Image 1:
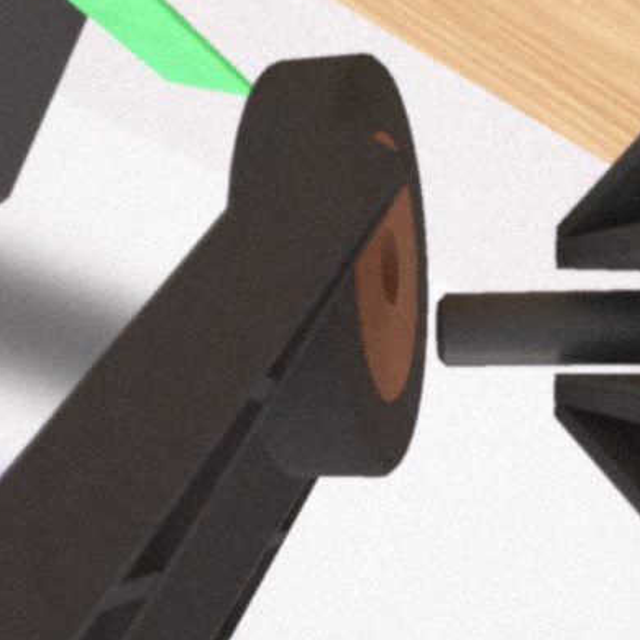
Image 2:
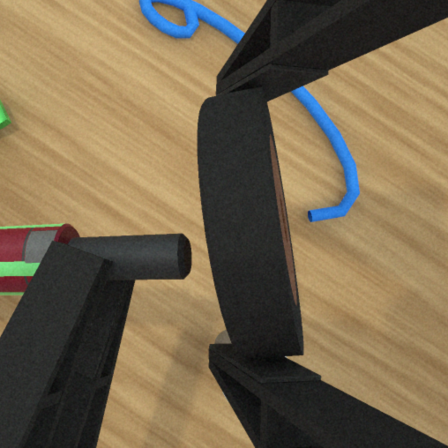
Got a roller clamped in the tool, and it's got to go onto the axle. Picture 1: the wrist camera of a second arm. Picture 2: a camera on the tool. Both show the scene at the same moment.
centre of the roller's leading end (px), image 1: [390, 266]
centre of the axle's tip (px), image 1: [437, 330]
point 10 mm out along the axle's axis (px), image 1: [351, 331]
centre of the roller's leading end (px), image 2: [226, 226]
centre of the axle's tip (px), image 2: [188, 256]
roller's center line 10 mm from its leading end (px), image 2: [278, 219]
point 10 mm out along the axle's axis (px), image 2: [242, 254]
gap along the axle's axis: 0.6 cm
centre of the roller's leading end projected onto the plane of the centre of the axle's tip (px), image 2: [196, 227]
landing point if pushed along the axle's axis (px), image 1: [441, 265]
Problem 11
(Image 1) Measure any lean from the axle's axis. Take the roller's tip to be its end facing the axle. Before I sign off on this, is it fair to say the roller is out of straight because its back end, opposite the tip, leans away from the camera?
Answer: Yes
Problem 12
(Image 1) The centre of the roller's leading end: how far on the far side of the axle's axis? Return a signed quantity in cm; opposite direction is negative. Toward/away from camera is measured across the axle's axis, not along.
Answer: +0.7
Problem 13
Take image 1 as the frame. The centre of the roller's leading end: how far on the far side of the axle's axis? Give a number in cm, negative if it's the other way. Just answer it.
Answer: +0.7
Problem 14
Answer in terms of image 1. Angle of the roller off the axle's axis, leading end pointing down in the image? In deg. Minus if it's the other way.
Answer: -1
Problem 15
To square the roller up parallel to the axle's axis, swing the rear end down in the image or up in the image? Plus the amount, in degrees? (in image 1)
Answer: 1° up
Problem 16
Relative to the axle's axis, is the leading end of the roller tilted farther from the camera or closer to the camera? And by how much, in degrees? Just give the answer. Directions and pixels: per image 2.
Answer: 0°
